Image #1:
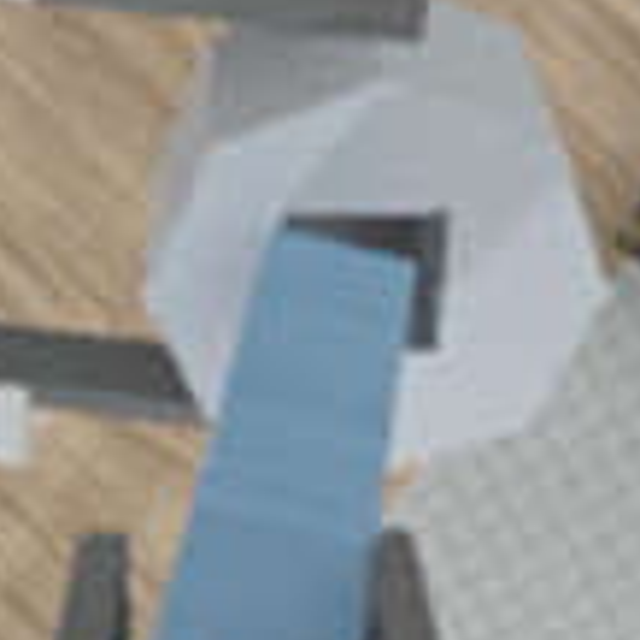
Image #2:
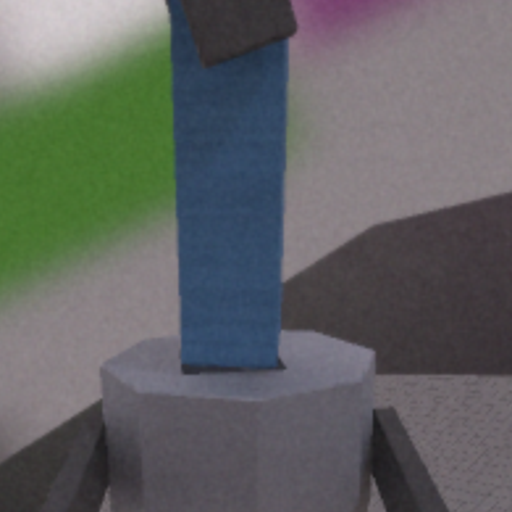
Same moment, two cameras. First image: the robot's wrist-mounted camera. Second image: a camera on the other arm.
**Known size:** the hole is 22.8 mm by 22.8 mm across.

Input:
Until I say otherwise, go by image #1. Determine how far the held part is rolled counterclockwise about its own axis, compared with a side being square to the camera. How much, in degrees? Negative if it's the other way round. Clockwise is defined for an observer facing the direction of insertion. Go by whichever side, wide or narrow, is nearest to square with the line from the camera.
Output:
-2.8
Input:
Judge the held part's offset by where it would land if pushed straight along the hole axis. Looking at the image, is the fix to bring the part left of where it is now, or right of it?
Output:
The fix is to bring it right.
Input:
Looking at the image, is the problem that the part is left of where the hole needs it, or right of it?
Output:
It's left of it.
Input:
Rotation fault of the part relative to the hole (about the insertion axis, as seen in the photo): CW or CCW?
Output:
CW
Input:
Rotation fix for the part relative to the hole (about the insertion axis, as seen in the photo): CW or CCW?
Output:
CCW
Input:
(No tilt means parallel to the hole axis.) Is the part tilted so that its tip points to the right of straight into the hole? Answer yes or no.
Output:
yes
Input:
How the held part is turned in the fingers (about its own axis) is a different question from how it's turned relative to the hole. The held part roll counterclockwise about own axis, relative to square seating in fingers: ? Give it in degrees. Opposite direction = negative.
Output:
-11.7
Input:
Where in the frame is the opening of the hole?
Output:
(362, 285)
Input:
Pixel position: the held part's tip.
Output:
(327, 301)
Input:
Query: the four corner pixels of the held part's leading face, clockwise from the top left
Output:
(277, 230), (407, 263), (374, 369), (251, 337)
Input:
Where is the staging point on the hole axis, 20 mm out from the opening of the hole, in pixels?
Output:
(372, 368)
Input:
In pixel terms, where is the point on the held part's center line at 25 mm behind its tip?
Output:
(303, 410)
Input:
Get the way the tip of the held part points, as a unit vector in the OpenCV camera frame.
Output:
[0.21, -0.61, 0.77]
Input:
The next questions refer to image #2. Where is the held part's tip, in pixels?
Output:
(233, 349)
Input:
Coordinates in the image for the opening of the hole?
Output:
(230, 359)
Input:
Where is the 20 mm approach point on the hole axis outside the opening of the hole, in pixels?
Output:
(228, 272)
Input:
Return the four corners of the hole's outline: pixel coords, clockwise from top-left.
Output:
(179, 349), (271, 345), (287, 369), (182, 374)
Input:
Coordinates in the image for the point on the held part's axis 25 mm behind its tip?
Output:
(233, 239)
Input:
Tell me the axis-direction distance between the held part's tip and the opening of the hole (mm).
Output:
3.4
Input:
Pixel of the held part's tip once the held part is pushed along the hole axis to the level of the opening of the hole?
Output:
(233, 364)
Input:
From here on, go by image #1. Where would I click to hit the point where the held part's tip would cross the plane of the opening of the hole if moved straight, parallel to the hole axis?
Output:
(326, 288)
